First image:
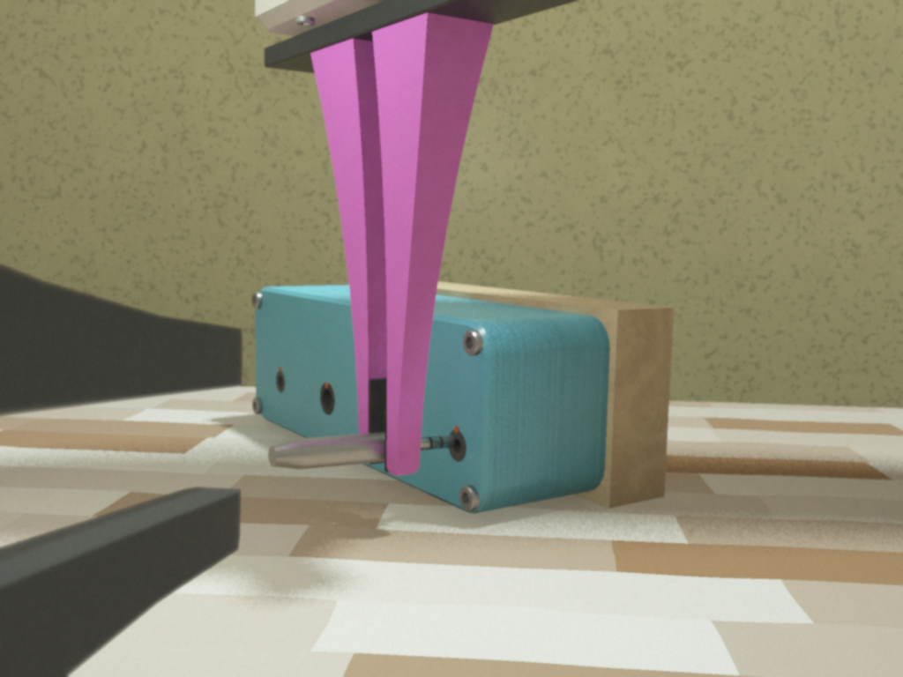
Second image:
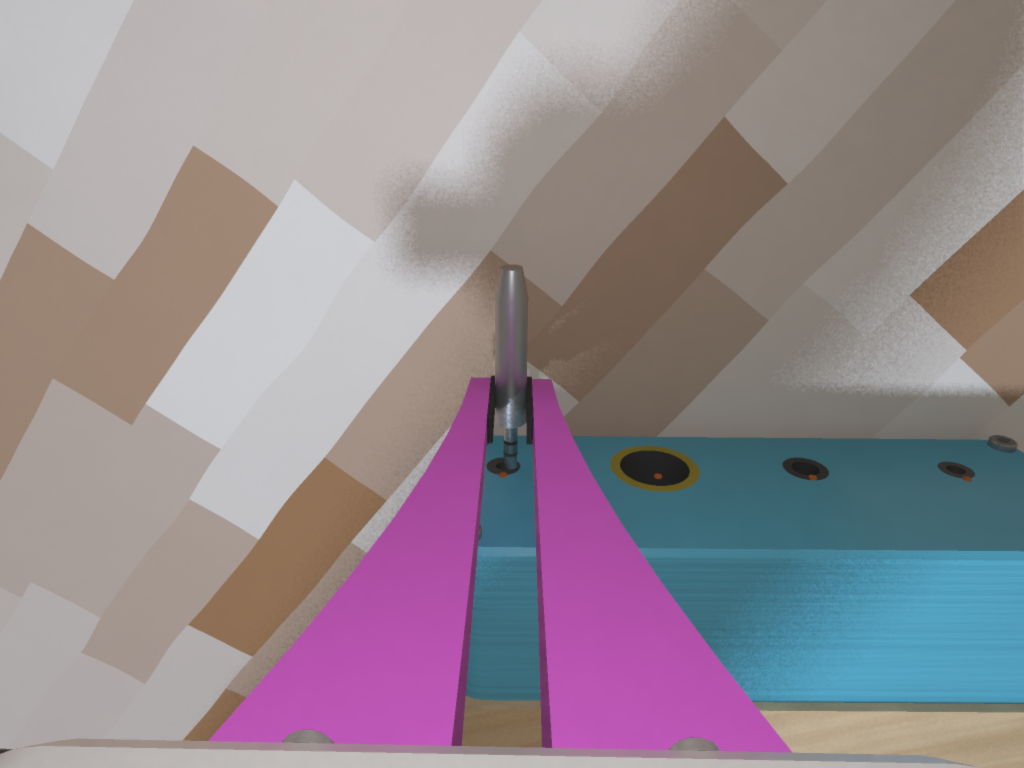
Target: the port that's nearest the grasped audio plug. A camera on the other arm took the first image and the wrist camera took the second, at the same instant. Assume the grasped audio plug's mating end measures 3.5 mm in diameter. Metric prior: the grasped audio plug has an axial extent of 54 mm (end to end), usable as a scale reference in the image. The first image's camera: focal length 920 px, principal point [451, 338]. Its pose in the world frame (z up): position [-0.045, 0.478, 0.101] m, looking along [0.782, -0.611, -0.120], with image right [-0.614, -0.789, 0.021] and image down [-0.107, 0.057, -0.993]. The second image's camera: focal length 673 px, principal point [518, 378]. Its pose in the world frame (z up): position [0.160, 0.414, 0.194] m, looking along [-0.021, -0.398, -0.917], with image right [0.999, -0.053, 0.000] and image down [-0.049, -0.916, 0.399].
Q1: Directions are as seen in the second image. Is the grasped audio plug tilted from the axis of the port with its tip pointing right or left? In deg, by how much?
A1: 0 deg

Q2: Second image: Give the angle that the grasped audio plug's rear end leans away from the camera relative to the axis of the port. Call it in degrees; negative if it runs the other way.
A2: -3

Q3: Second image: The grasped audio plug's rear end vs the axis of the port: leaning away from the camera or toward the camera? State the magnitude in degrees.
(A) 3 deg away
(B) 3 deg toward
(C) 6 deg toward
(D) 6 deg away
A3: B

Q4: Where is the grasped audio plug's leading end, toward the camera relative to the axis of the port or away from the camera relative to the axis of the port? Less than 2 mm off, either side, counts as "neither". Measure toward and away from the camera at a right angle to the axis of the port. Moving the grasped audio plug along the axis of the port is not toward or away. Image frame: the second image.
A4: neither

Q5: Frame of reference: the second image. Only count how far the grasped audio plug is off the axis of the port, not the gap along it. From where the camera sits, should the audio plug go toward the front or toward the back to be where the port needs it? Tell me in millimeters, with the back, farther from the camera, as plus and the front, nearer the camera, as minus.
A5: +1 mm

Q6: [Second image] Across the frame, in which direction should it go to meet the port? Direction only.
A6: left

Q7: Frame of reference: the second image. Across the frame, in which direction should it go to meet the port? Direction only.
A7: left
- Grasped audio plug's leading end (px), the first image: [452, 441]
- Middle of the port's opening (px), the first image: [457, 445]
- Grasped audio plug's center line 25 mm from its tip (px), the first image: [374, 447]
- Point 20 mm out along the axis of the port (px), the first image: [395, 454]
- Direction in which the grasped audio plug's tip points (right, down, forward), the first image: [0.83, -0.01, 0.56]
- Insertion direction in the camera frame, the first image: [0.83, -0.05, 0.56]
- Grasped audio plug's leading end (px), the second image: [510, 467]
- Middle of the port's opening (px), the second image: [503, 466]
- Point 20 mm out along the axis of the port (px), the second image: [503, 397]
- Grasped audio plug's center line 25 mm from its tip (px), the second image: [510, 381]
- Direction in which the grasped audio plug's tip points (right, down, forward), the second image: [-0.01, 0.90, 0.44]
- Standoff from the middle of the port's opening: 0 mm
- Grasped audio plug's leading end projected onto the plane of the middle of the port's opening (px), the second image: [510, 467]
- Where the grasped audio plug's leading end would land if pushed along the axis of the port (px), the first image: [453, 441]

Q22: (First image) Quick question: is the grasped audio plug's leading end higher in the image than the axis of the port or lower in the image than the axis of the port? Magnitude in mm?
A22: Higher, 1 mm
